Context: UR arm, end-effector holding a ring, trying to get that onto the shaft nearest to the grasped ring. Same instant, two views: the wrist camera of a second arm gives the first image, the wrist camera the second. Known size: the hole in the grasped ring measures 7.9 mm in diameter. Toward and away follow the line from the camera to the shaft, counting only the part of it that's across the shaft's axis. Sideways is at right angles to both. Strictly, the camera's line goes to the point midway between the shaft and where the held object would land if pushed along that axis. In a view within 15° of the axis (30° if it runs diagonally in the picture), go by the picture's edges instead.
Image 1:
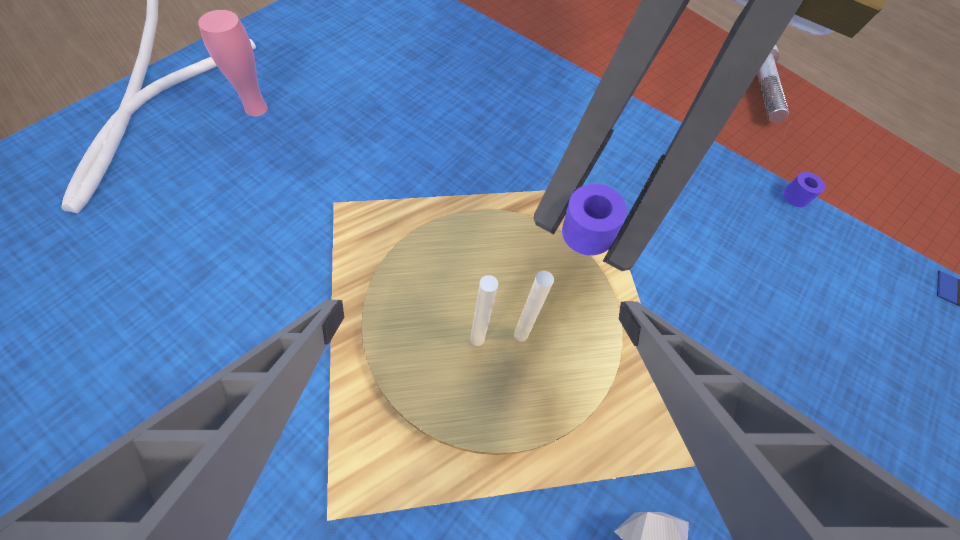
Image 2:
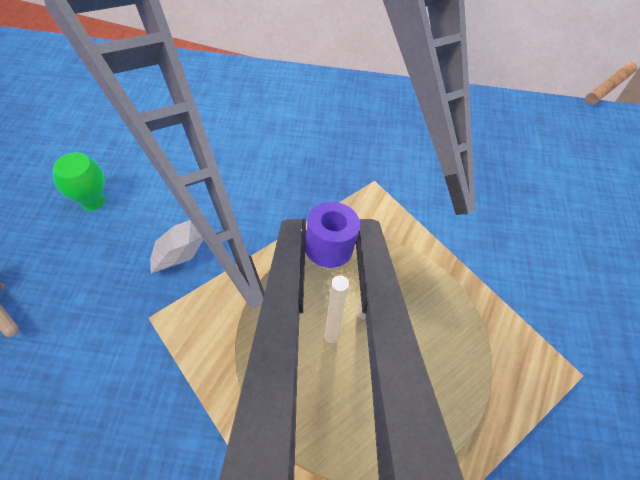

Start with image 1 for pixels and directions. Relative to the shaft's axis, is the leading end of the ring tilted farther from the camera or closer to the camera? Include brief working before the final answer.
Leading end at (588, 232)
10 mm back along its center line: (595, 214)
If it were straight, that would be at (598, 212)
The difference has a component of 2.1 px closer to the camera
At about 2.77 px/mm, that's 2.1 / 2.77 = 0.8 mm
Its rear end leans asin(0.8 / 10) = 5° that way, so its leading end points farther from the camera
Answer: farther

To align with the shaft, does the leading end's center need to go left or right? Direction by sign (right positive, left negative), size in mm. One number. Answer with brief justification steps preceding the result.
Leading end at (588, 232), shaft at (544, 278)
Gap along the axis ≈ 29.8 mm
Pushed straight on, it lands at (564, 280)
Its miss has a component of 18.3 px right
Scale that way ≈ 2.86 px/mm
Offset = 18.3 / 2.86 = 6.4 mm
Answer: -6.4

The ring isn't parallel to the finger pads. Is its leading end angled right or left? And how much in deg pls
6° right
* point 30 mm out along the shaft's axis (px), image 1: (565, 230)
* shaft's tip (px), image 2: (340, 283)
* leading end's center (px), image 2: (328, 248)
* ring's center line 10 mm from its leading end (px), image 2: (332, 228)
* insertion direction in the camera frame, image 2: [-0.04, 0.55, 0.83]
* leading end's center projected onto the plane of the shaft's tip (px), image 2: (324, 290)

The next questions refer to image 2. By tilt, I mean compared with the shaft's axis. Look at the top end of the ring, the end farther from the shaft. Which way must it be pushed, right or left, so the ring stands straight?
Left

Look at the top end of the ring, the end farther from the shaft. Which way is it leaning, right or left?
Right
